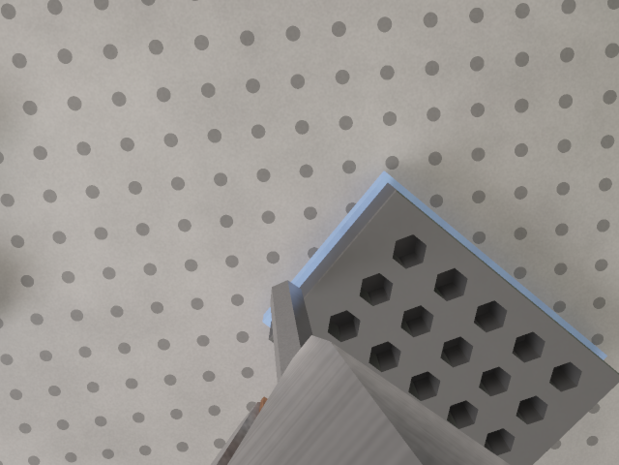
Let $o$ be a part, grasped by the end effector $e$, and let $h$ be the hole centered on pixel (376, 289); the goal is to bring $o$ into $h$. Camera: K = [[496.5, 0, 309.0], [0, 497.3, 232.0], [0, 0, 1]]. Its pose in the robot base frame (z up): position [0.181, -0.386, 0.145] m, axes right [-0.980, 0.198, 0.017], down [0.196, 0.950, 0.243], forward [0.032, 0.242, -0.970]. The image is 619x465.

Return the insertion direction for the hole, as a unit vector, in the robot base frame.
[0.00, 0.00, -1.00]
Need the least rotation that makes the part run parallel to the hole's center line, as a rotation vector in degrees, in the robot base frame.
[3, 5, 0]
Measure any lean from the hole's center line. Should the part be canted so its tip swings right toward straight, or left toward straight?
Right
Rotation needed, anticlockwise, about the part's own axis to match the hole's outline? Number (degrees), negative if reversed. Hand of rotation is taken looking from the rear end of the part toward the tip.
-2
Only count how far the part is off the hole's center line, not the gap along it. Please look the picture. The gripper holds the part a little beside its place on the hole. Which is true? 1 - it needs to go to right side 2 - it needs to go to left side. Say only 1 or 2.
1
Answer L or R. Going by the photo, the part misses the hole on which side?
L
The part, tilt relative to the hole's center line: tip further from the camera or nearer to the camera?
nearer
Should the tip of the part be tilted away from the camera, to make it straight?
Yes
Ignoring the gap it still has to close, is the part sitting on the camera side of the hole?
Yes
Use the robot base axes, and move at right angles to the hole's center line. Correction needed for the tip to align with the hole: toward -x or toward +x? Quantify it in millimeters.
23.8 mm -x
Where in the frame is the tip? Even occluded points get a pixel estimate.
(285, 295)
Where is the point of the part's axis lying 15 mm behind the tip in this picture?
(289, 320)
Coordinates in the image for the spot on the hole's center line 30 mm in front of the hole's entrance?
(396, 339)
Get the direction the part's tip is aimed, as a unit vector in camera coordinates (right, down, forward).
[-0.11, -0.27, 0.96]
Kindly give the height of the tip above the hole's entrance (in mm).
5.1
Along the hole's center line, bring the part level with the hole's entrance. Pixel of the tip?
(286, 288)
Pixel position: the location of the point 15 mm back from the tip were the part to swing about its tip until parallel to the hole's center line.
(283, 318)
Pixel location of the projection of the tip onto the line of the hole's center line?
(379, 296)
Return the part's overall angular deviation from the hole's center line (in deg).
6
